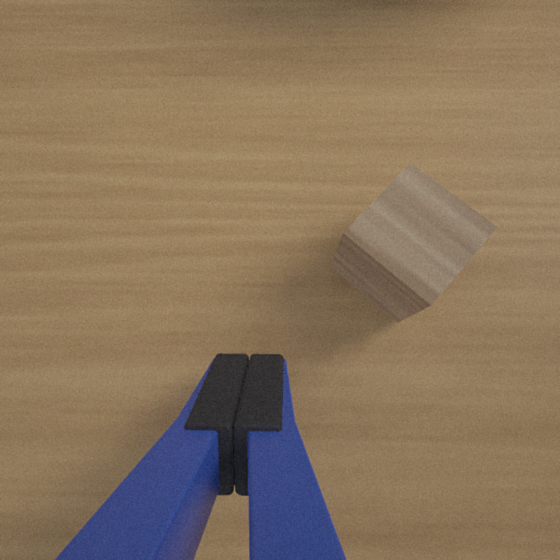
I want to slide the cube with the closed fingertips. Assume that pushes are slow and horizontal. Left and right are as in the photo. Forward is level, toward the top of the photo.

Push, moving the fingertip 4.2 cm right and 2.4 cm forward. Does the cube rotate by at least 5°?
Yes.
